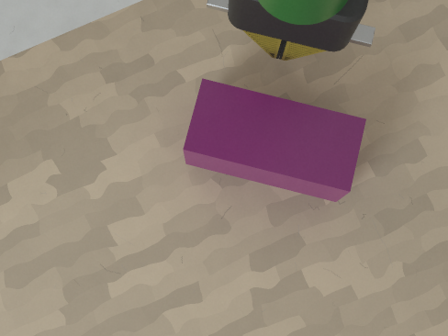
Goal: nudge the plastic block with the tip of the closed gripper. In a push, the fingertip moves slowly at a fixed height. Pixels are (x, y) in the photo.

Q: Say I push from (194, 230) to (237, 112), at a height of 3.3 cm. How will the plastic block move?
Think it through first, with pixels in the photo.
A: In the photo, it goes mostly up.
The center of mass is at (271, 142).
The push's line passes left of the center of mass.
Pushing up, left of the center of mass, turns it clockwise.
Answer: It slides, and turns clockwise by about 35° (seen from above).
